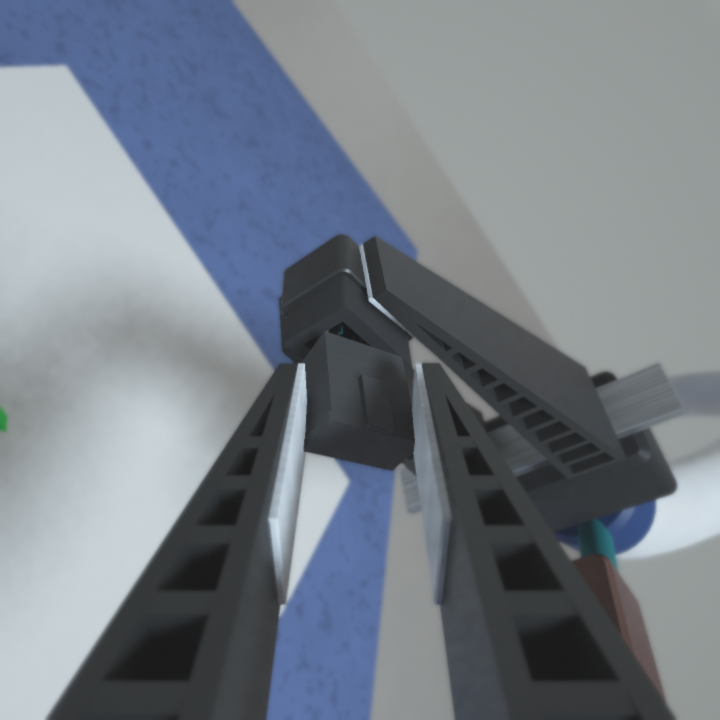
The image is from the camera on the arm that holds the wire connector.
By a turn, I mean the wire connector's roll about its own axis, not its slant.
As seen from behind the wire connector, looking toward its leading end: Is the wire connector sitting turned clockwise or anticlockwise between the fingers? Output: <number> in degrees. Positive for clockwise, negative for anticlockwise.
31.1
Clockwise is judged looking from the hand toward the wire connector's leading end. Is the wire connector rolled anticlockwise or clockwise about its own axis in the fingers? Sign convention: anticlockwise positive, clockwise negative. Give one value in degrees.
-31.1
